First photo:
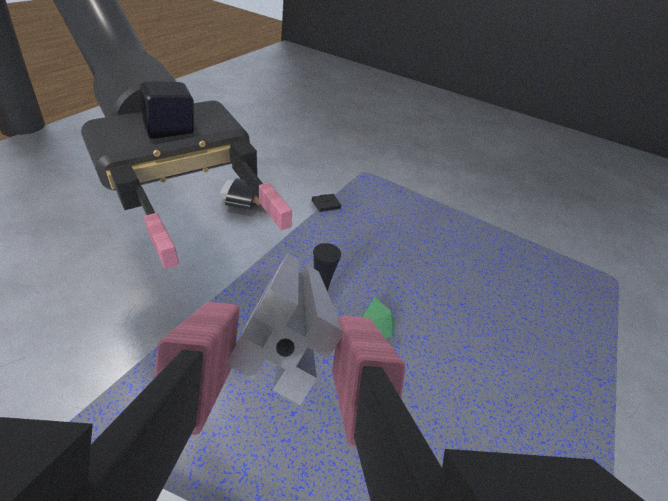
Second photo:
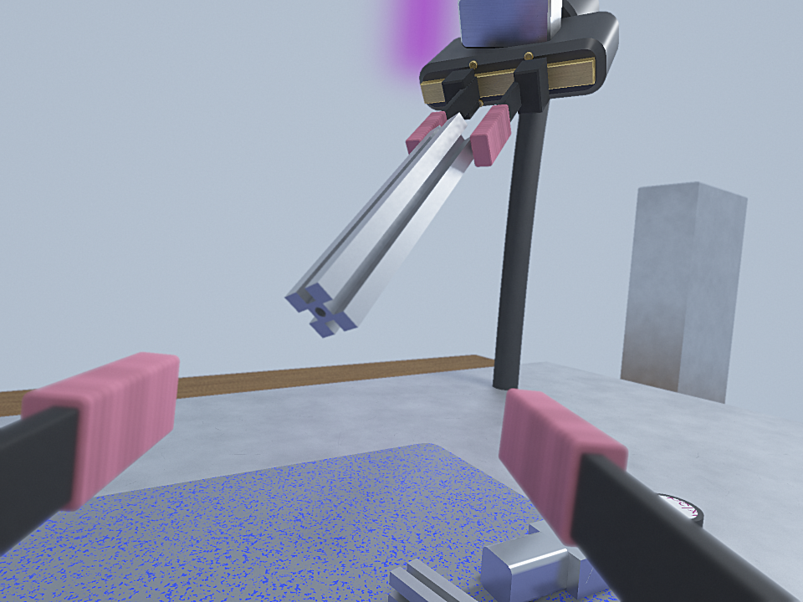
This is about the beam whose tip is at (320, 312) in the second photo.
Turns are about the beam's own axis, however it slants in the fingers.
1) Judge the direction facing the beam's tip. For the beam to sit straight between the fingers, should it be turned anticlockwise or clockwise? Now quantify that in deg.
24 degrees clockwise

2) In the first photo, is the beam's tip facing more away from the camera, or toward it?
away
